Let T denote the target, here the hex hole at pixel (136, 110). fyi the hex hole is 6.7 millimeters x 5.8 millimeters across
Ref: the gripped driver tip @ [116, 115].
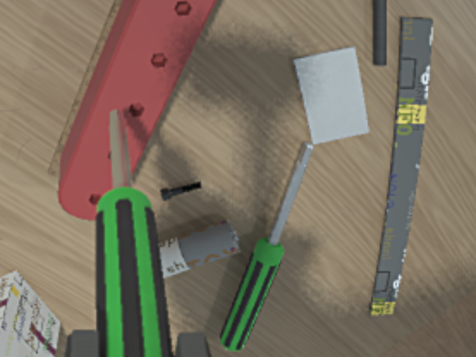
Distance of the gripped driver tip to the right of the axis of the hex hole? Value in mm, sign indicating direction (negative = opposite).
-7.8
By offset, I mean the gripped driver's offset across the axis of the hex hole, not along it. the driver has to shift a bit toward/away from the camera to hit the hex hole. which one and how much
away, 10.7 mm
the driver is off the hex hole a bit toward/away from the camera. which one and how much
toward, 10.7 mm
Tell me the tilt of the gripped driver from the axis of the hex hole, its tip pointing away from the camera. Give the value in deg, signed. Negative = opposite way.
0
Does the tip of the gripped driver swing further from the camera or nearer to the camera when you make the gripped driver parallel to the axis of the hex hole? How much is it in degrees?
0°
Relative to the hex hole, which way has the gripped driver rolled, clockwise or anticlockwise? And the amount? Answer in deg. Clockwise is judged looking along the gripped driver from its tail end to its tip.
Unclear from this view: somewhere between 1° anticlockwise and 33° anticlockwise. A closer look or another angle would help.
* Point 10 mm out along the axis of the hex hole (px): [137, 120]
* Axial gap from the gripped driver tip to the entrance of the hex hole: 25.9 mm
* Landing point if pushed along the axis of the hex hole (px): [113, 89]
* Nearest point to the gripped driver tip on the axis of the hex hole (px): [140, 138]
